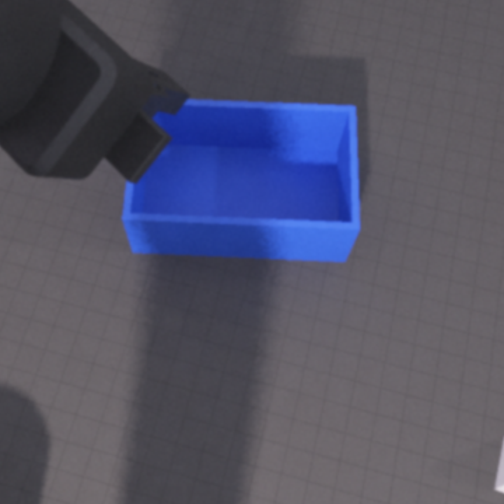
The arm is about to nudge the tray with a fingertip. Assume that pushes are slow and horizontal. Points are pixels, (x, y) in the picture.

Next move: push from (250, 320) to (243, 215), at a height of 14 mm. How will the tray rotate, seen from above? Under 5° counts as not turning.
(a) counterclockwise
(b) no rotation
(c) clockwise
b

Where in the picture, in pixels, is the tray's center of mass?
(241, 184)

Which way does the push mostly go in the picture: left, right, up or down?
up
